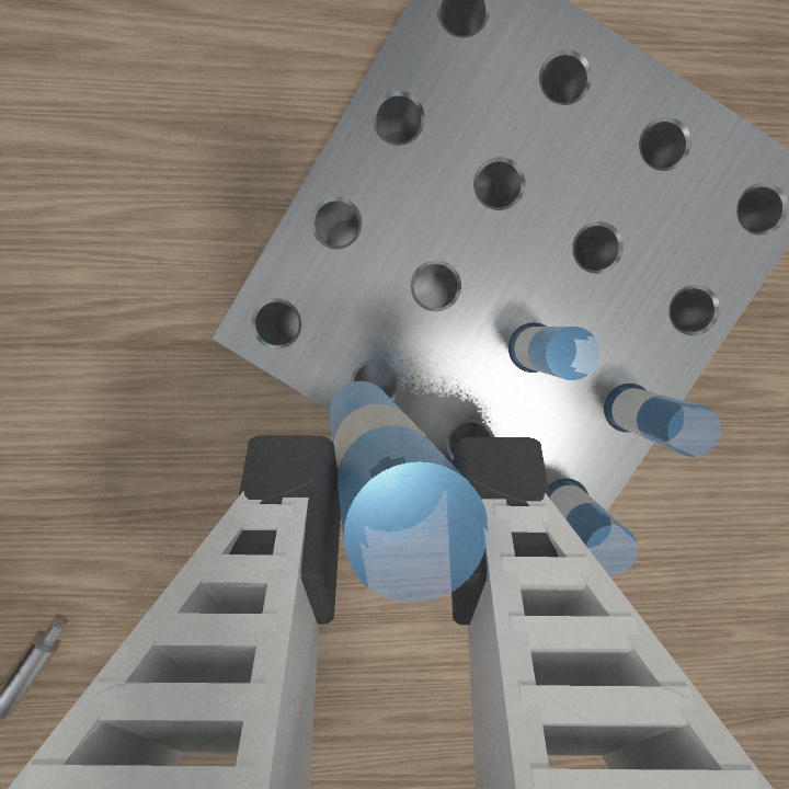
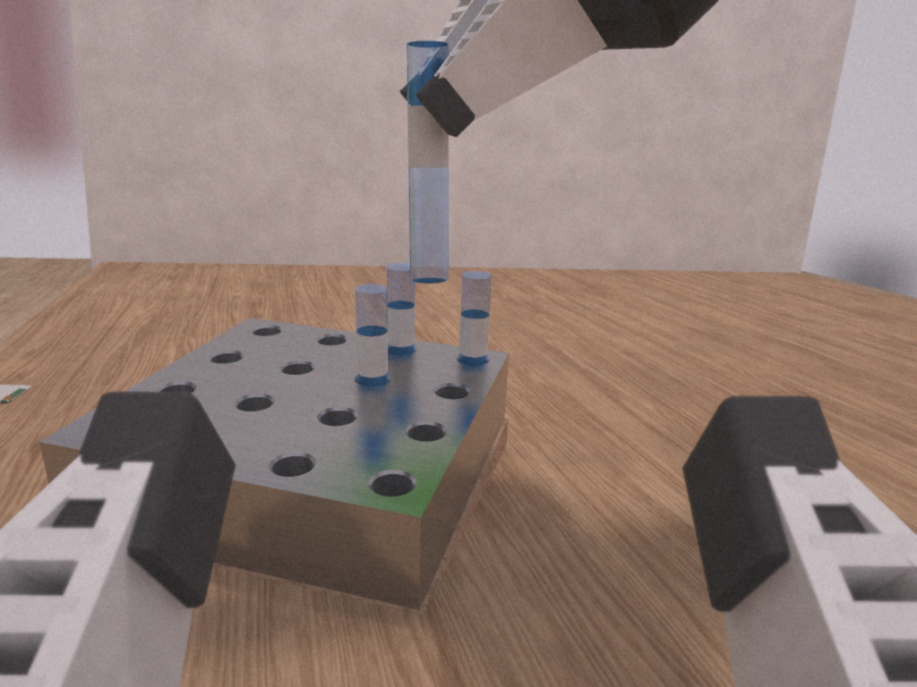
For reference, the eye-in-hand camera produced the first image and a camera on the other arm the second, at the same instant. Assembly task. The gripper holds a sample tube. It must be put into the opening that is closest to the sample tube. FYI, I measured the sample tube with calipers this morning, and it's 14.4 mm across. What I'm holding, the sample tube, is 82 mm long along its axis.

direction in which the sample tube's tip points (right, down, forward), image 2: [0.00, 0.97, 0.26]
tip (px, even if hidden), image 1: [360, 410]

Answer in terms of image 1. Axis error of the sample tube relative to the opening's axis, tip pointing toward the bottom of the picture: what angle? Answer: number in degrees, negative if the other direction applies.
-0.4
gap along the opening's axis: 64.9 mm
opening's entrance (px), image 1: [374, 384]
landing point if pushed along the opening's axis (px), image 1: [371, 384]
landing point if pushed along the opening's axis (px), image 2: [426, 432]
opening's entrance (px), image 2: [426, 430]

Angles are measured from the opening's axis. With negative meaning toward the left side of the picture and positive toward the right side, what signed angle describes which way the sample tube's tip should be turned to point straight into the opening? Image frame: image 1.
+7.3°

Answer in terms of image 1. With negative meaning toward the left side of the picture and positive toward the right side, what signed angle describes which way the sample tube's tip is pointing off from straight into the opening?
-7.3°
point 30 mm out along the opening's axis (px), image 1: [371, 394]
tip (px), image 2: [429, 280]
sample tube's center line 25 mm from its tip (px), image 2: [429, 212]
